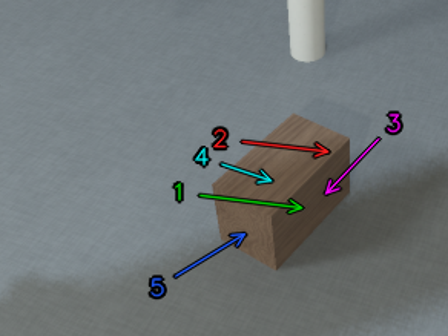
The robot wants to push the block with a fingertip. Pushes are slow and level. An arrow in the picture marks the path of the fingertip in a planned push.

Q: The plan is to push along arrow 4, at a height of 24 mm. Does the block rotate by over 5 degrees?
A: No.
